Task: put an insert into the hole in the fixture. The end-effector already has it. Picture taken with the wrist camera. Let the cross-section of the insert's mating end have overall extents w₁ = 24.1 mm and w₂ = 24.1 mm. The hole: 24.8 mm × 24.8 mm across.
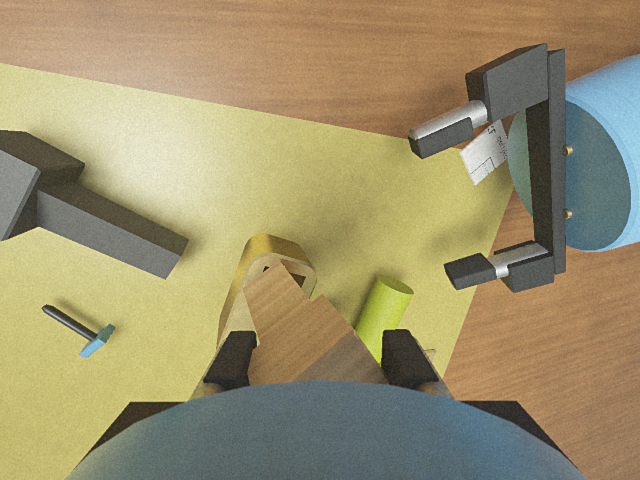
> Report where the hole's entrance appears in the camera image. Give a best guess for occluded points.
[278, 290]
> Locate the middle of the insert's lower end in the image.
[273, 288]
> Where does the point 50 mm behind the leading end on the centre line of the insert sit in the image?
[305, 345]
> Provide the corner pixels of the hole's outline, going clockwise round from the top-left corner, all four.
[265, 265], [306, 276], [290, 312], [250, 304]
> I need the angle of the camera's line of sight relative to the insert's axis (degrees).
30°
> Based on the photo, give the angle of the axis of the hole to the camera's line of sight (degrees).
31°
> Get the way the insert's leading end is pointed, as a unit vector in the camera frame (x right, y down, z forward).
[-0.38, -0.29, 0.88]
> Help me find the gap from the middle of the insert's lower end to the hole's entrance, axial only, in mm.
2.0 mm
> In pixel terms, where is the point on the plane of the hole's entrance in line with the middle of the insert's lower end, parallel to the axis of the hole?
[272, 286]
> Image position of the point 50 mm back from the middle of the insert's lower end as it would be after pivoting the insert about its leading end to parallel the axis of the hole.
[289, 353]
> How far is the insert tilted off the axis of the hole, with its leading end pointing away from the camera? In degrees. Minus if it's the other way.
+1
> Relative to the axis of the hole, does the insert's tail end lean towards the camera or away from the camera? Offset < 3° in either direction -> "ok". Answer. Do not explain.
ok
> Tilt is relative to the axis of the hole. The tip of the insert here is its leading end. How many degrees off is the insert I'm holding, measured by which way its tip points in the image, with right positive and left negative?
-7°
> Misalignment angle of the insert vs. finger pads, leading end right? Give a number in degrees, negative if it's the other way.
-23
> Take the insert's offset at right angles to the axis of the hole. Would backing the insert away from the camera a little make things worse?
No
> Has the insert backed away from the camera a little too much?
No
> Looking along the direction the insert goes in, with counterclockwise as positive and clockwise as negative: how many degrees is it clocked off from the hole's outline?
-35°
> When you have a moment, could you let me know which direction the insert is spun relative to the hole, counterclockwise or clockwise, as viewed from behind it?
Clockwise
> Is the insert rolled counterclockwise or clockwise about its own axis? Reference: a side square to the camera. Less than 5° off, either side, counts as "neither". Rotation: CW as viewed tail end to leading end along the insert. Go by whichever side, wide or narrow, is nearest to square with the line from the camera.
Counterclockwise
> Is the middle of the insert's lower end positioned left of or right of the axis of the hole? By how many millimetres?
Left, 2.4 mm
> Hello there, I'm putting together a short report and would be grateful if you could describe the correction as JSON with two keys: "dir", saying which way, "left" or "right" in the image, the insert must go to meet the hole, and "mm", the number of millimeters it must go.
{"dir": "right", "mm": 2.4}
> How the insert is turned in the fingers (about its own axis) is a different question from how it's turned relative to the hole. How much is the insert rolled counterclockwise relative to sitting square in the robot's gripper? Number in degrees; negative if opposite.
+31
